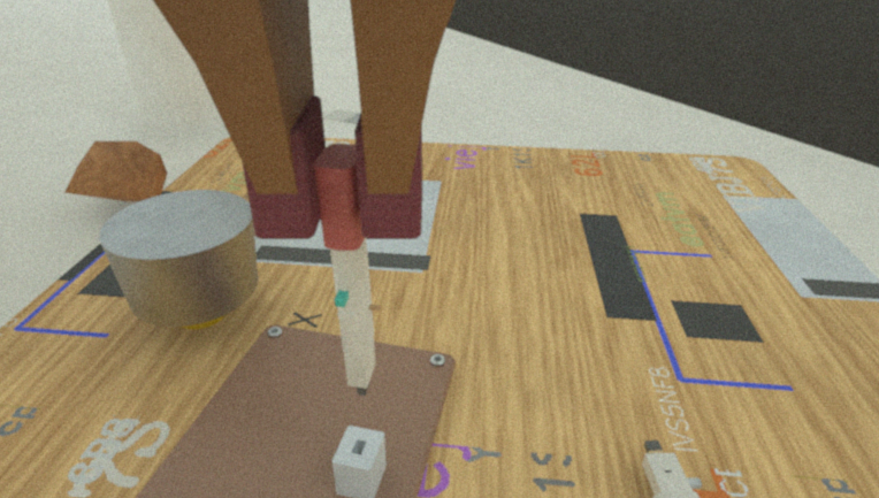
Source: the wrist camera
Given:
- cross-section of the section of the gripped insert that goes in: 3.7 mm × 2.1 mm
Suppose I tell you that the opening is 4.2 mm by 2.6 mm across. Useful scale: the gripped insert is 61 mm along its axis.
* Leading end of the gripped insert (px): (363, 389)
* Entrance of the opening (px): (359, 447)
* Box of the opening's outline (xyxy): [351, 439, 366, 455]
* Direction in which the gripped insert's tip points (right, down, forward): [0.00, 0.84, 0.55]
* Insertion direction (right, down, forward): [-0.01, 0.86, 0.50]
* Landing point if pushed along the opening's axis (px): (367, 437)

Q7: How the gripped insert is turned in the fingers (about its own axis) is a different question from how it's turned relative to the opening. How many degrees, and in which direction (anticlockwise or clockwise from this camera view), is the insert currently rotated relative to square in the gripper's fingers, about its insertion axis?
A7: 10°, clockwise

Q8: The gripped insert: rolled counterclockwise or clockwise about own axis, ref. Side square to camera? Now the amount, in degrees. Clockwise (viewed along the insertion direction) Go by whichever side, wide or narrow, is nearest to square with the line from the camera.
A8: Clockwise, 20°

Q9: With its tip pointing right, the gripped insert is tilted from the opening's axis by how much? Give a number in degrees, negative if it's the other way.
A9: +1

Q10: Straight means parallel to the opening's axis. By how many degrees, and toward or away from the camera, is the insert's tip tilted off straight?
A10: 3 degrees, away from the camera.

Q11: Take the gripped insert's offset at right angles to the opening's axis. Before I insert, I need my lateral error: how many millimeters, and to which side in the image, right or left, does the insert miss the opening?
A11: 2 mm, right

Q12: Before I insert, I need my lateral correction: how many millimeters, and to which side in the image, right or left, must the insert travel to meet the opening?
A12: 2 mm, left

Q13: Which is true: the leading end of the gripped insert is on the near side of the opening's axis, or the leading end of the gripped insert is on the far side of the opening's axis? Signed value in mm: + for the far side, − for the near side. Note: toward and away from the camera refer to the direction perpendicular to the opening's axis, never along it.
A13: +3

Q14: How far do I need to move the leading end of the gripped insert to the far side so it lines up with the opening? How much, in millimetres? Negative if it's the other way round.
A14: -3

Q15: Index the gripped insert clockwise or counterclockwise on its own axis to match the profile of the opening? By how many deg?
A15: Clockwise, 3°
